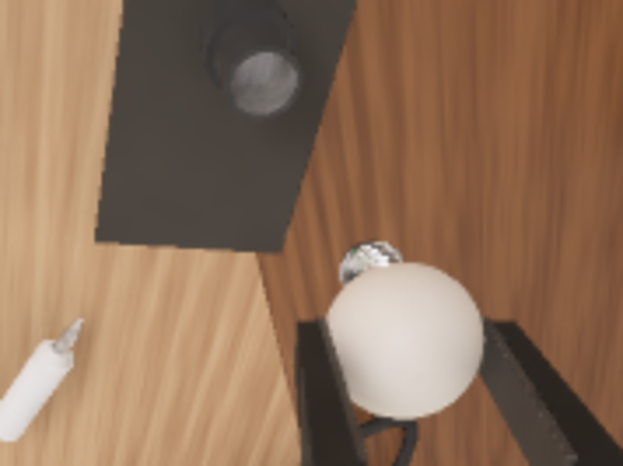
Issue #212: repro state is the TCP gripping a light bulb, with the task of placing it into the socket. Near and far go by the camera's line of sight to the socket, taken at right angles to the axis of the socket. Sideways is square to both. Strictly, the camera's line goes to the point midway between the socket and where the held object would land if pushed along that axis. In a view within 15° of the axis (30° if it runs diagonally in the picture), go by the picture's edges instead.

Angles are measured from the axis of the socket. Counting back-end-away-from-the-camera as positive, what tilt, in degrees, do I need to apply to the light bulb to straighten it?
14 degrees

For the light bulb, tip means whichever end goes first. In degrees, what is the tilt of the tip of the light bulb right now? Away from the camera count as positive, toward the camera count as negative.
+14°

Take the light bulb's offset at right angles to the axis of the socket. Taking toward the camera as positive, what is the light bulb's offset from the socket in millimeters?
-24.5 mm

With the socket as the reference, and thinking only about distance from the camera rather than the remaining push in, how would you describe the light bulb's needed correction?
Closer to the camera

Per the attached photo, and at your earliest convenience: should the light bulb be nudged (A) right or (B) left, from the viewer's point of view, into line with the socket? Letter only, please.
B
